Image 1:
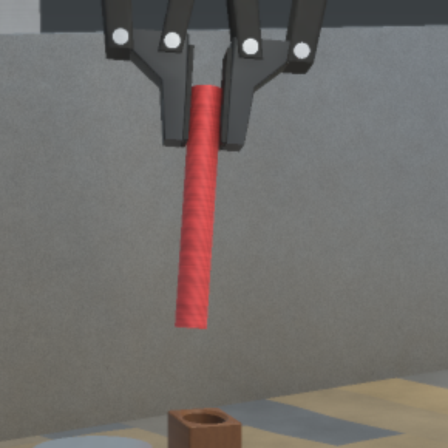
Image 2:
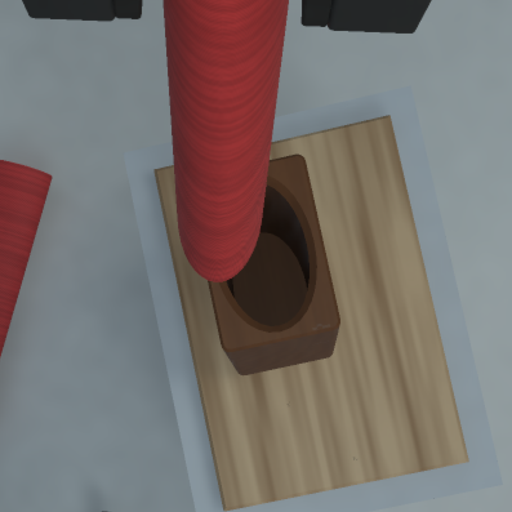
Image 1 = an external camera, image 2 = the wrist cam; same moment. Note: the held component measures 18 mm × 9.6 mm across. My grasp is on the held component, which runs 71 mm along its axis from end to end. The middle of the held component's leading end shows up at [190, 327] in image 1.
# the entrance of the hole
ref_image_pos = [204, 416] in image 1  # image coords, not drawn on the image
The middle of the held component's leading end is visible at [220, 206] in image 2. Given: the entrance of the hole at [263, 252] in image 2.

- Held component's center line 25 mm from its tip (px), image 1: [196, 244]
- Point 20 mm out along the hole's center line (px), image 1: [203, 351]
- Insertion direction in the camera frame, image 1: [0.00, 0.98, 0.22]
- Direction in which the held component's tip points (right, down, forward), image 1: [-0.07, 1.00, 0.04]
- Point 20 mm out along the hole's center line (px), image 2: [257, 217]
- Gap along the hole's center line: 27.4 mm
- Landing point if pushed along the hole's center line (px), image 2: [235, 256]
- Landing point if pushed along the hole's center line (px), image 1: [191, 417]
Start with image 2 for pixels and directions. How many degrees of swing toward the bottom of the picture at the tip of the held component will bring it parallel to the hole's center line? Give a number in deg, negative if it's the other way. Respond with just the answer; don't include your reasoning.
-10
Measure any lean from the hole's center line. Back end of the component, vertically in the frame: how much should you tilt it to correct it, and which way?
10°, down
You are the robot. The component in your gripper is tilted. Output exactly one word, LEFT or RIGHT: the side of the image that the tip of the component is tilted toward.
LEFT
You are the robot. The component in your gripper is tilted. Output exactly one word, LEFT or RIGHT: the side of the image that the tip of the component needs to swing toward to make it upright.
RIGHT
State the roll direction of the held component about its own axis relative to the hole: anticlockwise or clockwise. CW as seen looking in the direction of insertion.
Clockwise
